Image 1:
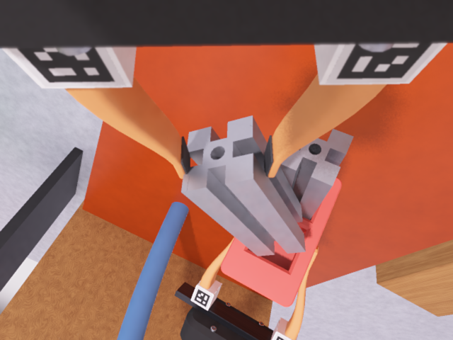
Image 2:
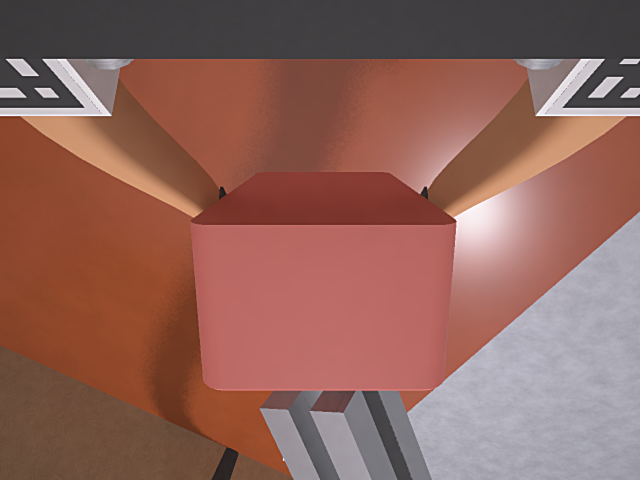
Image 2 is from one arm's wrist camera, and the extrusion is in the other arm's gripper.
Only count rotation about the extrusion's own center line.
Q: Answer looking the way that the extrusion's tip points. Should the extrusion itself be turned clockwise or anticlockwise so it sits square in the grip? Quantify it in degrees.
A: 3 degrees anticlockwise
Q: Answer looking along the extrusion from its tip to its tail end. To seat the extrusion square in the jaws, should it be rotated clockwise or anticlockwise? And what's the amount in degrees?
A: 3 degrees clockwise
